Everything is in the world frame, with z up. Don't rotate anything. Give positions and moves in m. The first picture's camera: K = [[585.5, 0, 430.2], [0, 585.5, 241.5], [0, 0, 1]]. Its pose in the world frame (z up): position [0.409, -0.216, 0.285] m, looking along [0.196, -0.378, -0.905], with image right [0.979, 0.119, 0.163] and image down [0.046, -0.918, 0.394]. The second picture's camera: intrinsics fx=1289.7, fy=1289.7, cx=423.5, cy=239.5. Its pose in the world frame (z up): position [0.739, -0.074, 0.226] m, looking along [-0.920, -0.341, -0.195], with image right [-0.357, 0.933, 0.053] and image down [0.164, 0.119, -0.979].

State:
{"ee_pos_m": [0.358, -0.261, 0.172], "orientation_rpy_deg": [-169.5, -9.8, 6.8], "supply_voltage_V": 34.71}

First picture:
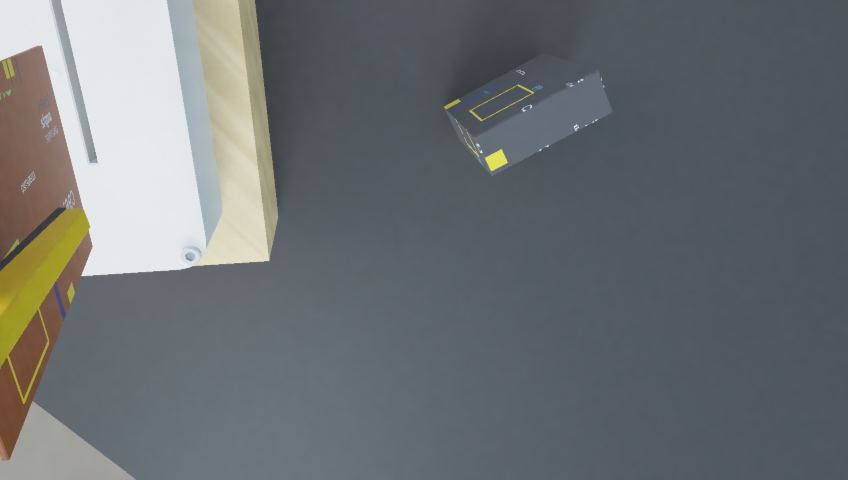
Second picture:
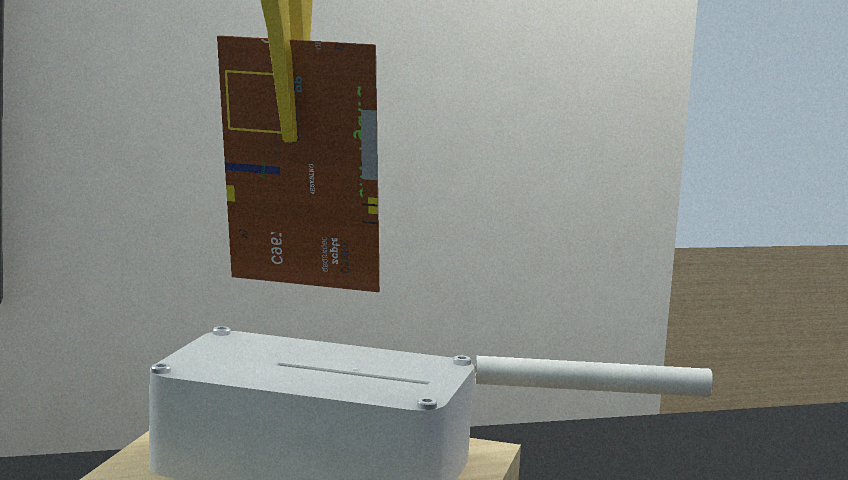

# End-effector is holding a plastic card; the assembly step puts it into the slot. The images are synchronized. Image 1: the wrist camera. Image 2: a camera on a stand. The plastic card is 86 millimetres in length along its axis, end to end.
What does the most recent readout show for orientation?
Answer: [-169.5, -9.8, 6.8]
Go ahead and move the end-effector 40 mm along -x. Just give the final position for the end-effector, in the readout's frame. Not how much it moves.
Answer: [0.318, -0.261, 0.172]
